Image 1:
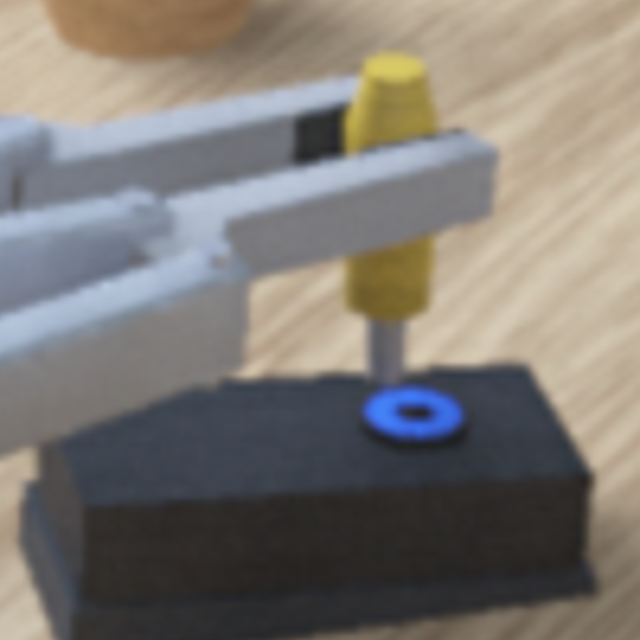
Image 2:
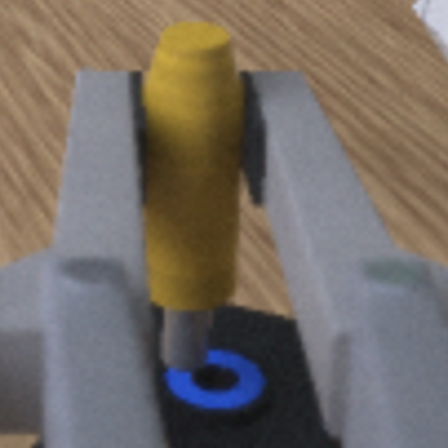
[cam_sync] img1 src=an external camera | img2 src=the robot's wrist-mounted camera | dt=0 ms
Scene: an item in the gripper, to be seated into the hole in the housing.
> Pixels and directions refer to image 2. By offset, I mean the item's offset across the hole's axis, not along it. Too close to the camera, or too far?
Too close.
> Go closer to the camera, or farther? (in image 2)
Farther.
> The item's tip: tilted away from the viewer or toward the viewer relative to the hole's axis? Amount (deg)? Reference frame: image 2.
2 deg away
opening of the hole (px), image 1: [414, 412]
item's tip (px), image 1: [384, 378]
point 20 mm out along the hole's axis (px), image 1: [425, 269]
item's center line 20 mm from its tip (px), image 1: [389, 236]
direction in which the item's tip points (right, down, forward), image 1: [-0.02, 0.81, 0.59]
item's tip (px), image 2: [185, 362]
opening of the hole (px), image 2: [215, 378]
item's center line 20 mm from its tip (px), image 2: [189, 215]
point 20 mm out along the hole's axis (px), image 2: [220, 231]
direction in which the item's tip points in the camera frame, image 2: [-0.01, 0.95, 0.31]
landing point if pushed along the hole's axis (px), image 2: [184, 388]
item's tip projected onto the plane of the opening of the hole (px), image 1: [382, 404]
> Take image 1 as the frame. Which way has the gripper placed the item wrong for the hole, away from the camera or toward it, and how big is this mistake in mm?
Away from the camera, 2 mm.
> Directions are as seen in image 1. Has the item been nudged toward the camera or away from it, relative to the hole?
Away from it
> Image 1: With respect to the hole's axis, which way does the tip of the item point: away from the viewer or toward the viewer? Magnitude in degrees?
1 deg away
